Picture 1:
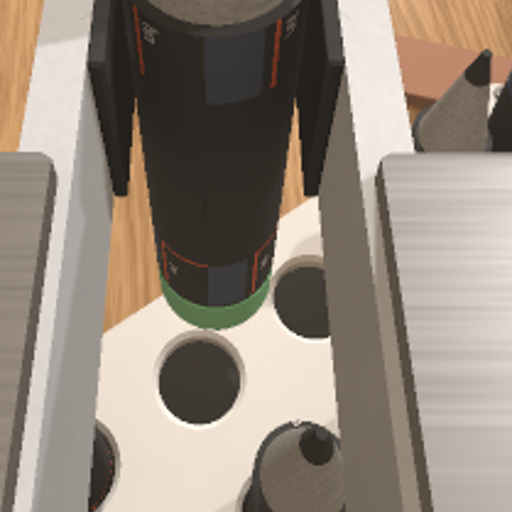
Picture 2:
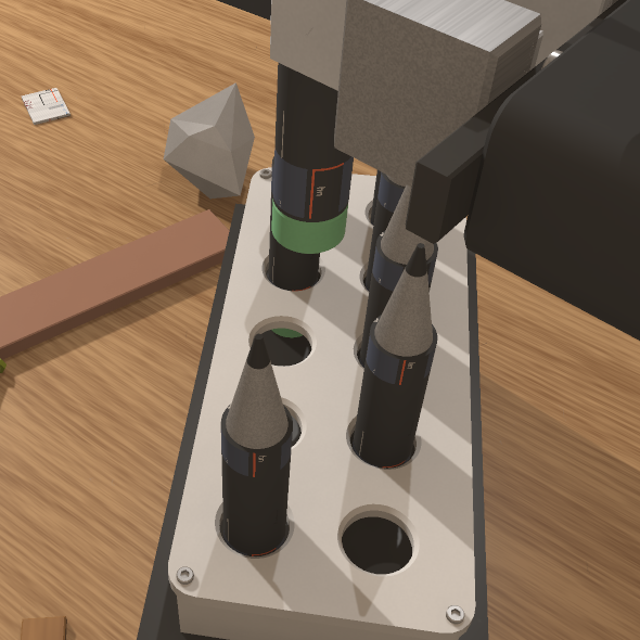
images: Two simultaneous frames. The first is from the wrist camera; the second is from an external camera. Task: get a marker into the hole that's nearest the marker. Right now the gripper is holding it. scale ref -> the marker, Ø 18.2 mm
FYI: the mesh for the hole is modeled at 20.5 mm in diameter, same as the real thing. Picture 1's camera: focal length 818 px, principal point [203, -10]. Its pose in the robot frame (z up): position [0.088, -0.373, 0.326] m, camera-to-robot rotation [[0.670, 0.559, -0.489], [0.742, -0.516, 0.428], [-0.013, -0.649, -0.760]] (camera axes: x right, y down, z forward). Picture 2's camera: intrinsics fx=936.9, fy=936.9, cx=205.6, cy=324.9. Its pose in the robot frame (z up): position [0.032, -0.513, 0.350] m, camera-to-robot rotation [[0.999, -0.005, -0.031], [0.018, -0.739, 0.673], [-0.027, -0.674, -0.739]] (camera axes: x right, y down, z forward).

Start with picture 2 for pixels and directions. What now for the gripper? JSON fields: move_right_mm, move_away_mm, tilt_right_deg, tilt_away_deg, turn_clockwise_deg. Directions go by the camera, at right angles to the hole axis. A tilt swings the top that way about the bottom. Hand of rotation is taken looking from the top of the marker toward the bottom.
{"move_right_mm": -7.7, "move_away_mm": 0.8, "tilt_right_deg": 0, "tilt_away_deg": 0, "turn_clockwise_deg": 0}
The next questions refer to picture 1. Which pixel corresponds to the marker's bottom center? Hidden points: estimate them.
[215, 275]
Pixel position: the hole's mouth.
[199, 377]
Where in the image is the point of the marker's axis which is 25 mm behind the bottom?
[215, 207]
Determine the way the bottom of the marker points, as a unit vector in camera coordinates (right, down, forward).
[0.01, 0.65, 0.76]
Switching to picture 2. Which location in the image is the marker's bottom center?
[308, 231]
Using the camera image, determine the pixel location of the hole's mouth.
[269, 424]
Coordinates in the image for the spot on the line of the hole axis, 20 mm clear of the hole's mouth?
[271, 384]
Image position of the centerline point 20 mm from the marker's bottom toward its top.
[313, 167]
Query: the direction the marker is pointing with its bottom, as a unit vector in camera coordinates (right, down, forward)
[0.02, 0.67, 0.74]
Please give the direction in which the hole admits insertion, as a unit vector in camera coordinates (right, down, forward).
[0.03, 0.67, 0.74]
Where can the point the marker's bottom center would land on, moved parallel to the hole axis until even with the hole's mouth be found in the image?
[293, 428]
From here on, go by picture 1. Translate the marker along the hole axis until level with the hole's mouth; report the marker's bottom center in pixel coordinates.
[215, 406]
